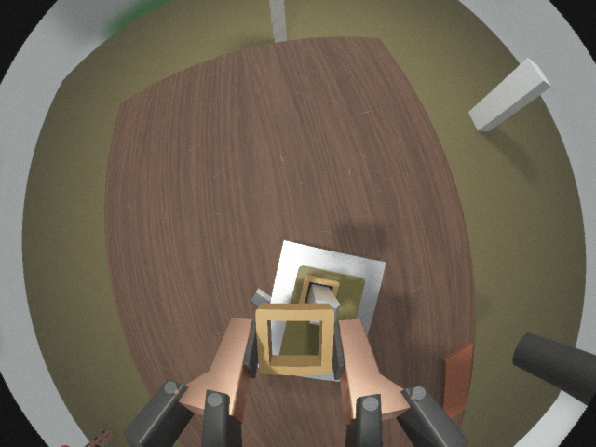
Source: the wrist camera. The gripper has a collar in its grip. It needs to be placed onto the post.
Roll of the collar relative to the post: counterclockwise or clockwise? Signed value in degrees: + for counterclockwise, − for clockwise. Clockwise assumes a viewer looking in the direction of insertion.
12.4
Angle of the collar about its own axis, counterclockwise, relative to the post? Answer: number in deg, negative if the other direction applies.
12.4
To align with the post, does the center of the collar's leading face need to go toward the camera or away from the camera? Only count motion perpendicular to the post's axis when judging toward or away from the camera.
away
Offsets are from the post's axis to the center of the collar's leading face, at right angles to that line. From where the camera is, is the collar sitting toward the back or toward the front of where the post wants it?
front
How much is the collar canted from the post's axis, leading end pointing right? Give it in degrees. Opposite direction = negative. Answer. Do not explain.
-1.2
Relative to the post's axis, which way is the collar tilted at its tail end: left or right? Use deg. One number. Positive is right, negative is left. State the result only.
1.2
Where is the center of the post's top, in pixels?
[325, 315]
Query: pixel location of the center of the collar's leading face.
[295, 335]
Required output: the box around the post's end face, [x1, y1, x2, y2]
[313, 304, 336, 325]
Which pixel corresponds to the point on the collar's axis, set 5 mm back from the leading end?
[295, 340]
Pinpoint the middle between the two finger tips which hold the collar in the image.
[295, 330]
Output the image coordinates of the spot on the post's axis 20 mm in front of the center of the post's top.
[329, 327]
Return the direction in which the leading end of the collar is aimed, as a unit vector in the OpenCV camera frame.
[-0.02, 0.10, 1.00]
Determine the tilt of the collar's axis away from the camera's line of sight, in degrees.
23.8°
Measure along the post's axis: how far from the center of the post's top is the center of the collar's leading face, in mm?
33 mm
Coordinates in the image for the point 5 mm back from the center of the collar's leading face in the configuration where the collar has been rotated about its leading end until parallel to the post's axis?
[294, 340]
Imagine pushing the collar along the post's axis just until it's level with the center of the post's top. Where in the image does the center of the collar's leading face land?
[297, 312]
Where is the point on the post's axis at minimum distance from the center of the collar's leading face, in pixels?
[333, 338]
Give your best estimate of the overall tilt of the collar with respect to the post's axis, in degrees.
1.2°
